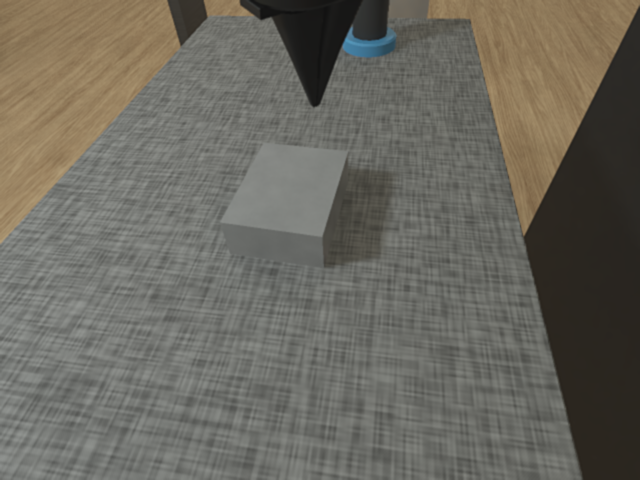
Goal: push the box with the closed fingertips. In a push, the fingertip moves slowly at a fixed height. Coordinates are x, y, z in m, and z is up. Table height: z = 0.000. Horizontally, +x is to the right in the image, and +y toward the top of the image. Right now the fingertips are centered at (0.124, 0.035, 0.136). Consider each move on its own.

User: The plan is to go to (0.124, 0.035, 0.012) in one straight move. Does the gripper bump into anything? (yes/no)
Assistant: yes

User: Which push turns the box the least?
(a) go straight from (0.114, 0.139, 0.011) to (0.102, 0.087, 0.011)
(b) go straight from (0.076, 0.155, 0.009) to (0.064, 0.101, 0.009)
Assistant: (a)

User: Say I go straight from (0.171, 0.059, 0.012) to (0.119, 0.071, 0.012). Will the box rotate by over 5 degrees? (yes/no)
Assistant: yes

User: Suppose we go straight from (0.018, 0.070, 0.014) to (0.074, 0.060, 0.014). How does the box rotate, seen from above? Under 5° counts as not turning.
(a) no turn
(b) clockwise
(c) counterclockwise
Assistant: a

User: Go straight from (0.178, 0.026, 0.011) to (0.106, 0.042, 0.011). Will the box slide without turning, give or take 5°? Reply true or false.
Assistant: false

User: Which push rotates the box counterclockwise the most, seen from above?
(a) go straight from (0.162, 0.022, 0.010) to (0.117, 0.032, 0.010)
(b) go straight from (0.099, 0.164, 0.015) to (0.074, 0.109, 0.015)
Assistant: (b)

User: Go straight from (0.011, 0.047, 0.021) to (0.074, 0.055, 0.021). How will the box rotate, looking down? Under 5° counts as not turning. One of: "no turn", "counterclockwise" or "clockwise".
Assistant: no turn

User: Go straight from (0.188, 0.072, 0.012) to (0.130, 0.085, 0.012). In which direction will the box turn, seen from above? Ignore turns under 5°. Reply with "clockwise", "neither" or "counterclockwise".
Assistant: counterclockwise
